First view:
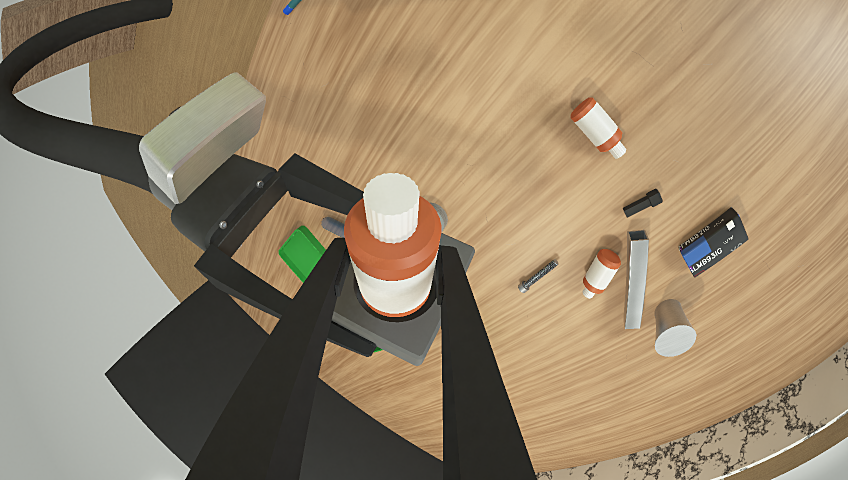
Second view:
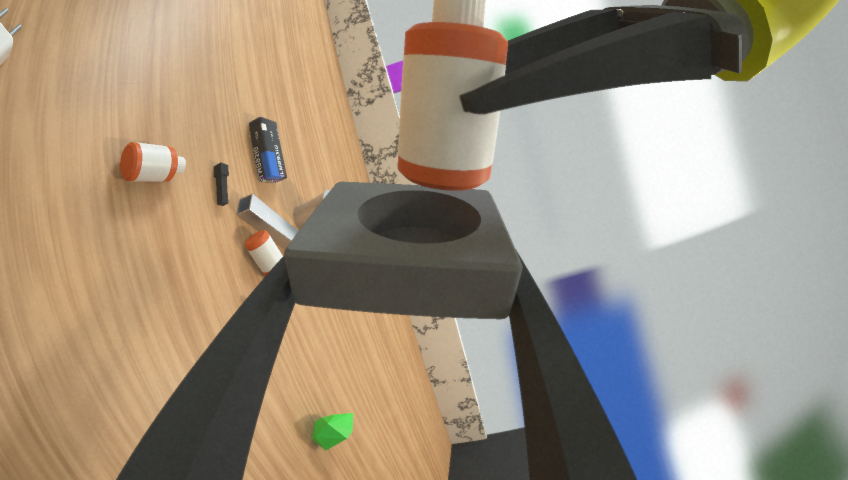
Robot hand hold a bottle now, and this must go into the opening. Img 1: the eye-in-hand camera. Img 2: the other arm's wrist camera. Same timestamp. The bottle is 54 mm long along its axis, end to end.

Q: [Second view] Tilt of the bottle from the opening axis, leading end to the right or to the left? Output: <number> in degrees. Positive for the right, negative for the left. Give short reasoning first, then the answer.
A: Leading end at [443, 175]
30 mm back along its center line: [453, 72]
If it were straight, that would be at [451, 72]
The difference has a component of 1.7 px to the right
At about 3.77 px/mm, that's 1.7 / 3.77 = 0.5 mm
Its tail end leans asin(0.5 / 30) = 1° that way, so its leading end points to the left
Answer: -1
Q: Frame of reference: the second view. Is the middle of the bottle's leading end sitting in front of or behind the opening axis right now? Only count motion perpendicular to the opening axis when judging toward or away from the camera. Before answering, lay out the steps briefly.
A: The second view: leading end at [443, 175], opening at [419, 212]
The first view: leading end at [395, 285], opening at [396, 281]
Let g be the gap along the axis, d the offset away from the second view's camera, and s the offset to the right in the second view
s ≈ 6.2 mm
In the second view it looks 11.0 mm out along the axis: 0.91 g + 0.42 d - 0.02 s = 11.0
In the first view it looks -0.4 mm across the axis (right is positive): 0.88 d - 0.48 s = -0.4
Solving: g = 10.9 mm, d = 2.9 mm
Answer: Behind
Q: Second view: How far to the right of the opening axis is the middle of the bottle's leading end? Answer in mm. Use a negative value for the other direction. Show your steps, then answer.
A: Leading end at [443, 175], opening at [419, 212]
Gap along the axis ≈ 10.8 mm
Pushed straight in, it lands at [440, 209]
Its miss has a component of 20.7 px to the right
Scale that way ≈ 3.33 px/mm
Offset = 20.7 / 3.33 = 6.2 mm
Answer: 6.2
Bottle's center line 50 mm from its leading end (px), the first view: [391, 203]
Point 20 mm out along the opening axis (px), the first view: [396, 258]
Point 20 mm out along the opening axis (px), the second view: [423, 146]
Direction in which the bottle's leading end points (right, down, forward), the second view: [-0.07, 0.86, 0.51]
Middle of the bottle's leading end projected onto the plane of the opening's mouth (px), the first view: [395, 296]
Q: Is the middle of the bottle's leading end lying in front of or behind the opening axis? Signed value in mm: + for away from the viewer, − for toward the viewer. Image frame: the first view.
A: -6.9
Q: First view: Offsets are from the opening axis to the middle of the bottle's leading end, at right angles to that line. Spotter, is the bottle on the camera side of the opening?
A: Yes
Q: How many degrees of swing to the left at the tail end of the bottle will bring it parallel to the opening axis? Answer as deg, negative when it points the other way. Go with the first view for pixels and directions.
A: -1
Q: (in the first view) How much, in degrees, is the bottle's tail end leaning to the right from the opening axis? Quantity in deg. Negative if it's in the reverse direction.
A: -1
